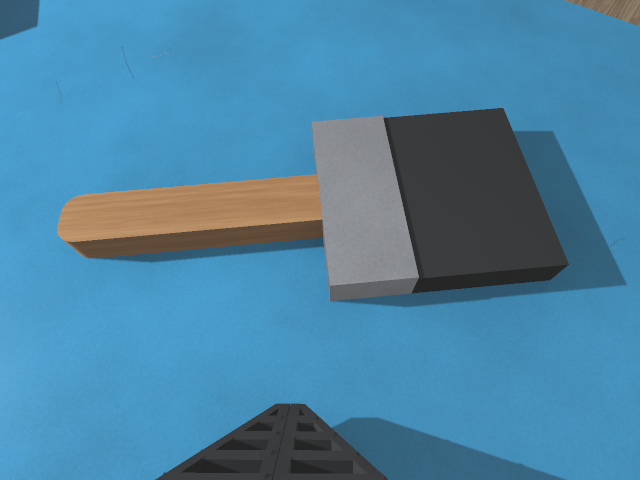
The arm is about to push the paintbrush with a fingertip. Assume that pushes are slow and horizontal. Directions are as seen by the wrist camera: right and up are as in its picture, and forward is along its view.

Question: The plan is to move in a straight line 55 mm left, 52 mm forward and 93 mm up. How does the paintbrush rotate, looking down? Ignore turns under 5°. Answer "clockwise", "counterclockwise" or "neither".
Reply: clockwise
